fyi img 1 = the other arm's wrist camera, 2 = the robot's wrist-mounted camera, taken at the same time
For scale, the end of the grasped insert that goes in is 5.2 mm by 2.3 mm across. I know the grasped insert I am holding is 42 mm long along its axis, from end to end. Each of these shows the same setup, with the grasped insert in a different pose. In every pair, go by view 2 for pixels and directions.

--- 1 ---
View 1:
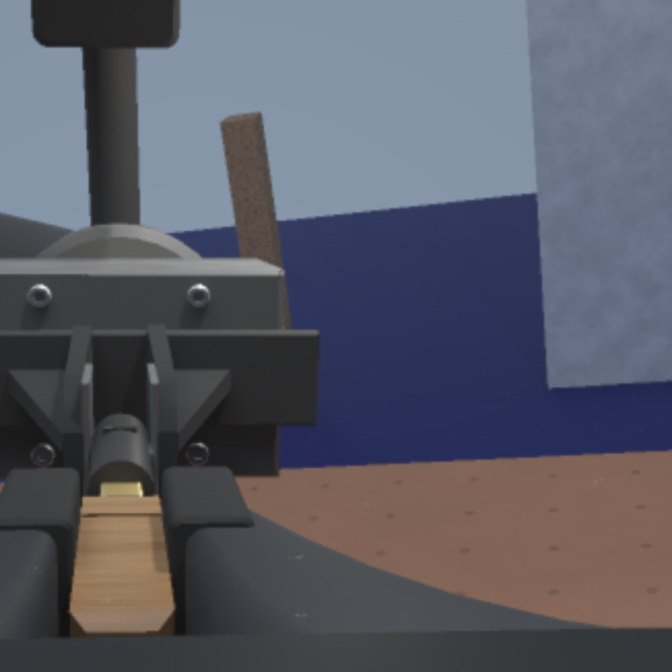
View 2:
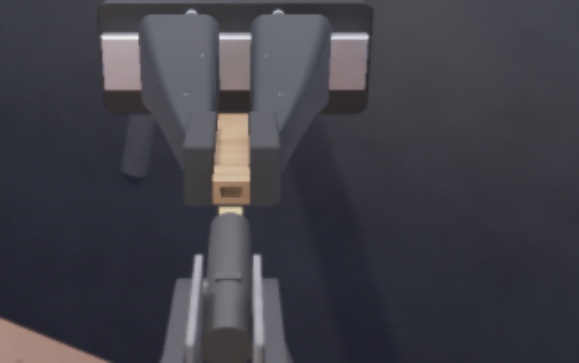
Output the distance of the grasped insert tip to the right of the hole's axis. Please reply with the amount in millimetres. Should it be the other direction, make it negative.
0
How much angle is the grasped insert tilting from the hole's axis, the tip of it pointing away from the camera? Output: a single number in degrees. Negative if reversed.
0
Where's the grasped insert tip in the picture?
(230, 211)
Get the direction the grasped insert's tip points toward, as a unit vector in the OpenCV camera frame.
[0.00, -0.30, 0.96]

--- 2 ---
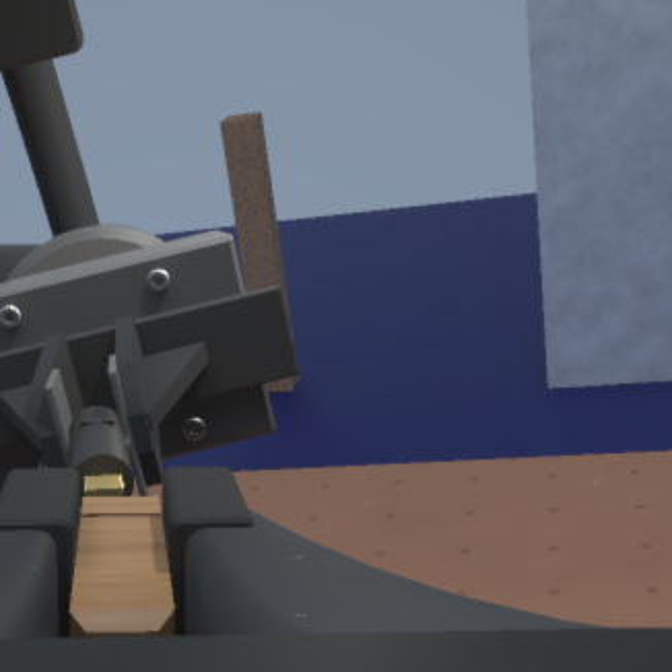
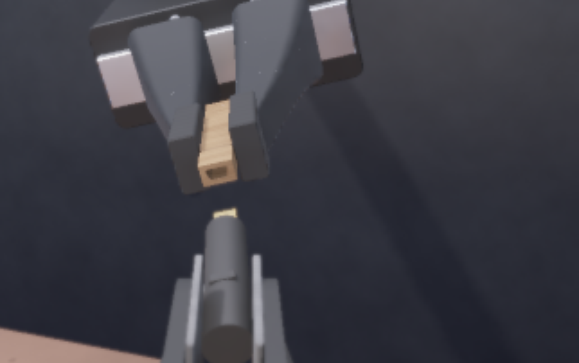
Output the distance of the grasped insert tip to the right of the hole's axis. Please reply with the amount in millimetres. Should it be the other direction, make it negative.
3
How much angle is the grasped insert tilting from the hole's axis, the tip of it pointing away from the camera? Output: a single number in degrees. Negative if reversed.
2
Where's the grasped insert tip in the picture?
(225, 215)
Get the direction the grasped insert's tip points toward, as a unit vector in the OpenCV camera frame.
[-0.03, -0.26, 0.96]
